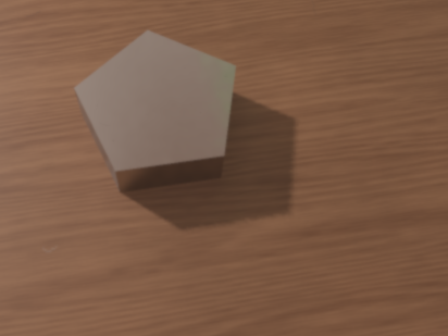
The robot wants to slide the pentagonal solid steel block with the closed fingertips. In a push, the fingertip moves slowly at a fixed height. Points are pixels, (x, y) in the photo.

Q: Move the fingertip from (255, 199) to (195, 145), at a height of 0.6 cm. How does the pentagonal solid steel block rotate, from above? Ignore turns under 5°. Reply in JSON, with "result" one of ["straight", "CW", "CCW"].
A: {"result": "straight"}
